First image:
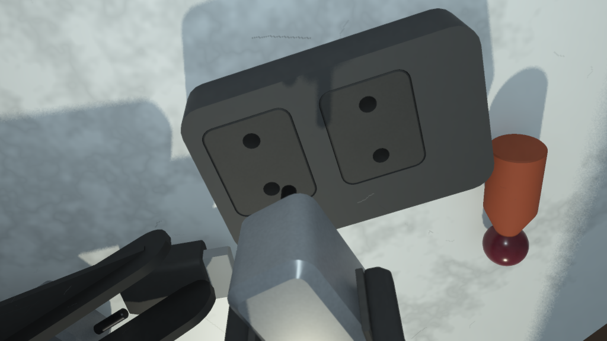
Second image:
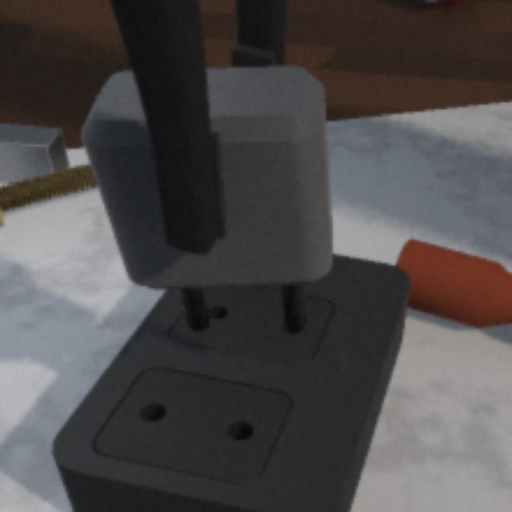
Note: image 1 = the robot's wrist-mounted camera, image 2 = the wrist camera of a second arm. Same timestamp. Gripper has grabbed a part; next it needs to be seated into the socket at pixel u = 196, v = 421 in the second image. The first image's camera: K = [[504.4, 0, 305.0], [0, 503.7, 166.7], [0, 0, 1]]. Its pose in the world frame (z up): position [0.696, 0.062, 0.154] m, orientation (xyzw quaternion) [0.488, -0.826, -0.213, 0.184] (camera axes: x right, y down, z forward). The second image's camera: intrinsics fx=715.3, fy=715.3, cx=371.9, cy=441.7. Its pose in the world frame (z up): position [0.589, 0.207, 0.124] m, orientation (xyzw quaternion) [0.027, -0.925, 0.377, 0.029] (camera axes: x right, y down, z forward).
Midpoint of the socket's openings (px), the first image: [261, 165]
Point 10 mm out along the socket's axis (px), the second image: [191, 385]
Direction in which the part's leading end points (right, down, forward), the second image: [0.01, 0.65, 0.76]
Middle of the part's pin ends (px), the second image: [247, 324]

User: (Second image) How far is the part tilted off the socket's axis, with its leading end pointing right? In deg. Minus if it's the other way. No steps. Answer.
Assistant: 6

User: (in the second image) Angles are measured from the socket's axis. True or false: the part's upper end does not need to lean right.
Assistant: false

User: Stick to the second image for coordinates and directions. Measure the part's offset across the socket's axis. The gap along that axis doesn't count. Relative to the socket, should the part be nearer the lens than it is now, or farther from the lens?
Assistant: Nearer

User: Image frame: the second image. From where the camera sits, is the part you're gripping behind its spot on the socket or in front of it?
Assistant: Behind
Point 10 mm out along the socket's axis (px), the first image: [262, 183]

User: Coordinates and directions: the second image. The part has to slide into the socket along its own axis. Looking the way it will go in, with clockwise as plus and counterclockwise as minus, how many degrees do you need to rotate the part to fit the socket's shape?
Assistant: +14°

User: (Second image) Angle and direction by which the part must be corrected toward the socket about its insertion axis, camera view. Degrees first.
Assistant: 14° clockwise
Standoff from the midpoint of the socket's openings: 19.4 mm
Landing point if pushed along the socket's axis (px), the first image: [300, 177]

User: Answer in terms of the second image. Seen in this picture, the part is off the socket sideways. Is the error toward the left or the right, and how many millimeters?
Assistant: Toward the right, 12.0 mm

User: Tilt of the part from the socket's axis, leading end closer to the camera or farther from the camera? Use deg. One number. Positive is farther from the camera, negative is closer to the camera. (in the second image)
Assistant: 3

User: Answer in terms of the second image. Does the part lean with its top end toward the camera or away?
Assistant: toward
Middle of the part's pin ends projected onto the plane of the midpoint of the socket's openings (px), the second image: [252, 397]
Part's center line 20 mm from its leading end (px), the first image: [306, 259]
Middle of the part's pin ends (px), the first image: [306, 214]

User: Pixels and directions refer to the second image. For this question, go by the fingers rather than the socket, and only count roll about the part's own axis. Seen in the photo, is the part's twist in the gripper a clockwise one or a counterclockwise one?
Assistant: It's a counterclockwise twist.

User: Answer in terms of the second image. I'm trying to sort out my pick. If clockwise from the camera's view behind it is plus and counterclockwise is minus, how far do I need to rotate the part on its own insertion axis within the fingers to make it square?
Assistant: 15°
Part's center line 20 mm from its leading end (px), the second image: [231, 236]
